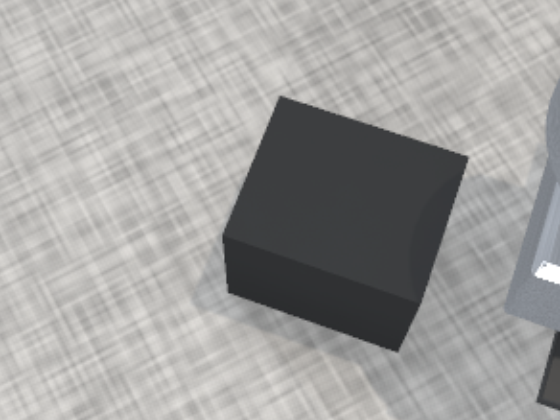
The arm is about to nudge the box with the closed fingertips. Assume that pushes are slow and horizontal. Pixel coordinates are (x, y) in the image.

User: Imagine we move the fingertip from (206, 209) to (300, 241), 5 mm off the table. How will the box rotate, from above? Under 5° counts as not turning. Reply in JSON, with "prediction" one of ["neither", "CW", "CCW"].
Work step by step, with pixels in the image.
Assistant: In the image, it goes mostly right.
The center of mass is at (340, 228). Projected to the push's height, it's at (336, 253).
The push's line passes through the center of mass.
Pushing right, through the center of mass, slides it with almost no turn.
Answer: {"prediction": "neither"}
